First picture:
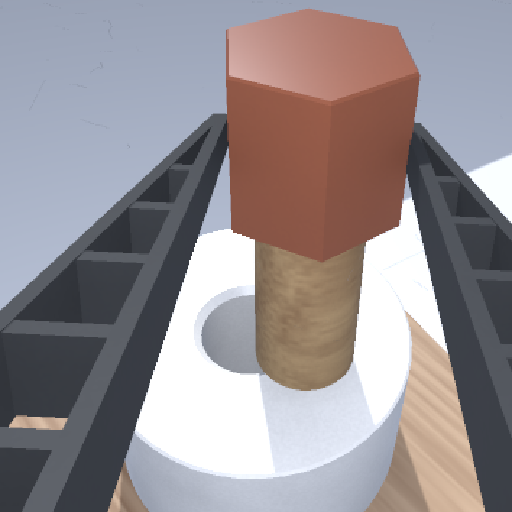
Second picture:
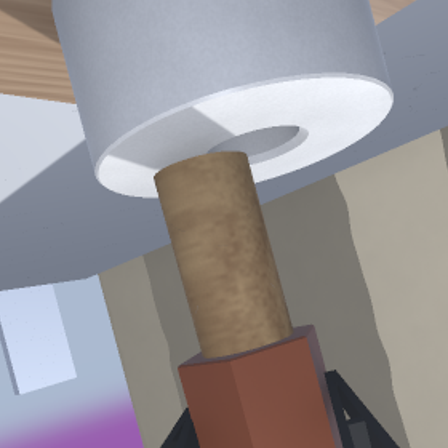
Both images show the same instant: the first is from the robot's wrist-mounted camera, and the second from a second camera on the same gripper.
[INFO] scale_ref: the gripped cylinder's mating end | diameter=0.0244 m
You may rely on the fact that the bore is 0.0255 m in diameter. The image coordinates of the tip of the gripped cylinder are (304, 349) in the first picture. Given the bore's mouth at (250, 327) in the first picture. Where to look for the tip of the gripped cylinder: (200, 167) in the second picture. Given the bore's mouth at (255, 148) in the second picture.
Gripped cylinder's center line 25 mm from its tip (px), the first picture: (308, 275)
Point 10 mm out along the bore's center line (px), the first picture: (249, 302)
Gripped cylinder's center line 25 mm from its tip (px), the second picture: (226, 263)
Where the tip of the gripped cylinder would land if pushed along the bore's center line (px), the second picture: (197, 155)
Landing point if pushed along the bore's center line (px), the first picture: (304, 357)
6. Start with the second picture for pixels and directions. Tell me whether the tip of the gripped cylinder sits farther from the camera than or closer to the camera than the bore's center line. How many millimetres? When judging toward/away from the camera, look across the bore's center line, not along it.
7.2 mm closer
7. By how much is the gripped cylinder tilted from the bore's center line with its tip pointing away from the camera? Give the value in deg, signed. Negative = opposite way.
-3
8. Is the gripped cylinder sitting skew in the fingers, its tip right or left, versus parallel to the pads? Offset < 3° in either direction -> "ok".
ok
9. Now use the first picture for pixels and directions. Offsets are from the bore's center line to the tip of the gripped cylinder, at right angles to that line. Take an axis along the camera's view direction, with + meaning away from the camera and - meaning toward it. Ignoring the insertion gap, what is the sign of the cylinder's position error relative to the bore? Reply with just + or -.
-
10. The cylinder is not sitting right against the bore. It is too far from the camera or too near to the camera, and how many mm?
Too near to the camera, by 9.3 mm.
